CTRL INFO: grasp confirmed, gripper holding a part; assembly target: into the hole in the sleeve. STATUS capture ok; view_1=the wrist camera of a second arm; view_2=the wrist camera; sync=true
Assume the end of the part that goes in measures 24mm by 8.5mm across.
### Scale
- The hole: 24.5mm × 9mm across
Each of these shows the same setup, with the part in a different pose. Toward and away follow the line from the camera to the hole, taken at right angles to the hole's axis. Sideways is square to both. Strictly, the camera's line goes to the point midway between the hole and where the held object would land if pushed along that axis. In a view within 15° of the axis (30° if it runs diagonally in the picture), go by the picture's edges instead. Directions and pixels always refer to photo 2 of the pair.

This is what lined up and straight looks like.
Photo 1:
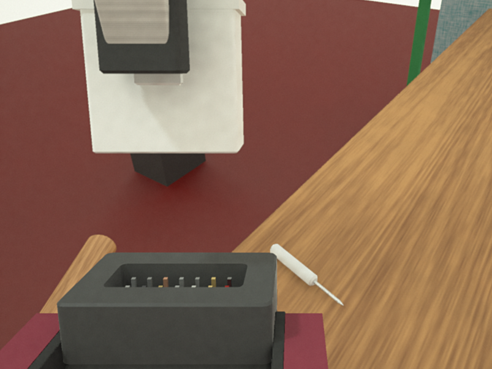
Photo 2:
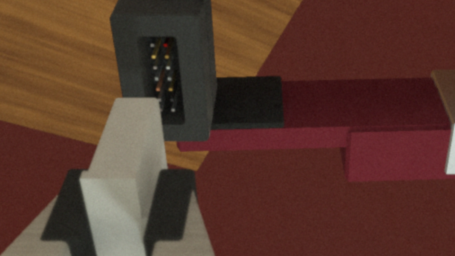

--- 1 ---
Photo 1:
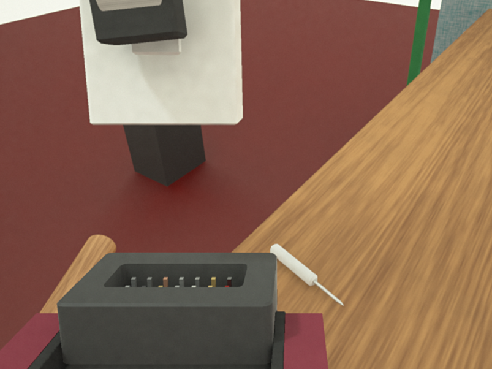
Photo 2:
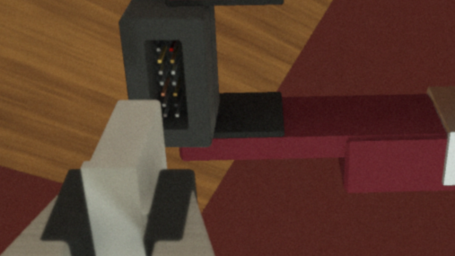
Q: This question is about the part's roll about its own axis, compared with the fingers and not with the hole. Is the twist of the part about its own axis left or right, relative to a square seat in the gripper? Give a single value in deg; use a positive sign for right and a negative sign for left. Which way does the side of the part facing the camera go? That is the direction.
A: 0
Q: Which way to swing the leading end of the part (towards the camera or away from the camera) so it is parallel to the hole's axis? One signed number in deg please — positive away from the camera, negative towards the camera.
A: 0
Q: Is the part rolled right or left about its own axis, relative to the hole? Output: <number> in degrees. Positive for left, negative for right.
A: 0
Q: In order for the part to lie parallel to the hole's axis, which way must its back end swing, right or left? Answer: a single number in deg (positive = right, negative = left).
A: 0
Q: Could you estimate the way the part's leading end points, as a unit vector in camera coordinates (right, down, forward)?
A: [0.00, -0.47, 0.88]

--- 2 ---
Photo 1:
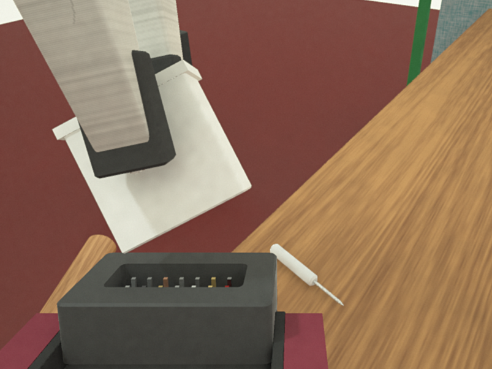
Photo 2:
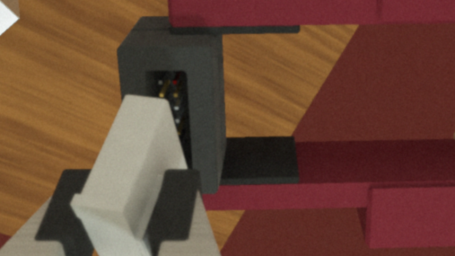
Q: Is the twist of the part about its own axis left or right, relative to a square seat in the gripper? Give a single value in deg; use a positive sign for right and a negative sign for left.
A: -3
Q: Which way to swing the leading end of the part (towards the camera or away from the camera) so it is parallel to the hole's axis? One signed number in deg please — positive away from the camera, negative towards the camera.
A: 30
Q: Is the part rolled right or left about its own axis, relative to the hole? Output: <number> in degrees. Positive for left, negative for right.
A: 0
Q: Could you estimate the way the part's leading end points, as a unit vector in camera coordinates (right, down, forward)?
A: [0.19, -0.75, 0.63]

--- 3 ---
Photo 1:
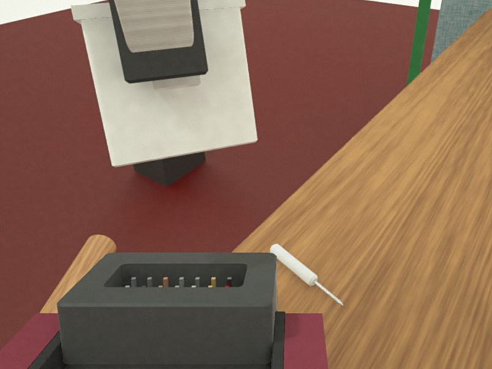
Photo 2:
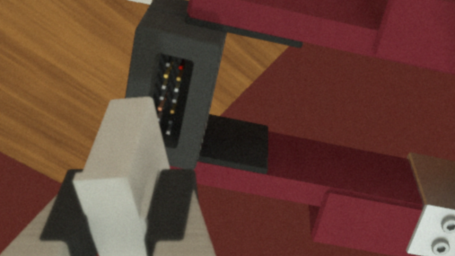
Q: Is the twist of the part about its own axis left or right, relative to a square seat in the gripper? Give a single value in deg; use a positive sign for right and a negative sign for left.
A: -5
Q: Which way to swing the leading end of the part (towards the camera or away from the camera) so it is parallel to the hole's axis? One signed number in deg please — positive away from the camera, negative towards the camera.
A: 6
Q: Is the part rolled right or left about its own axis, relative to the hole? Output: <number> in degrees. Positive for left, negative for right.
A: 19
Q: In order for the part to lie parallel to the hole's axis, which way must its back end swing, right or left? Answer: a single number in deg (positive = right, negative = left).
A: -4
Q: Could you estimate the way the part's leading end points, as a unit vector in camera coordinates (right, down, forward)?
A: [0.00, -0.56, 0.83]

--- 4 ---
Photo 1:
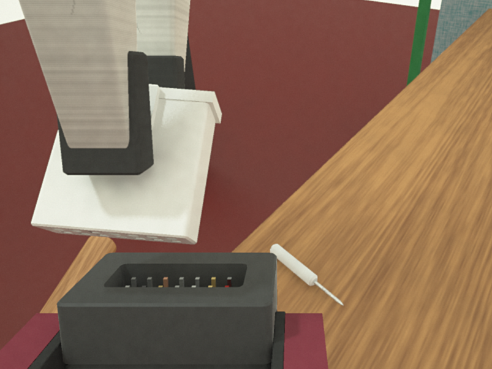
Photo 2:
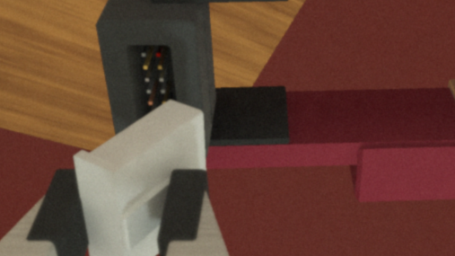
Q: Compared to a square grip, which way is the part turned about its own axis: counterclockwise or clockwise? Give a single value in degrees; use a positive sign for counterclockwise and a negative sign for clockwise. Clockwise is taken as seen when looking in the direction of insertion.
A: -1
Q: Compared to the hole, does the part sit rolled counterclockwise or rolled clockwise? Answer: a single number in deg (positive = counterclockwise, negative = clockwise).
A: 0
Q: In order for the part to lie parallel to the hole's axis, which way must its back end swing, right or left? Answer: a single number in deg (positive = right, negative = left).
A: 31
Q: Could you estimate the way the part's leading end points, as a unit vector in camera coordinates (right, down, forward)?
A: [0.51, -0.41, 0.76]
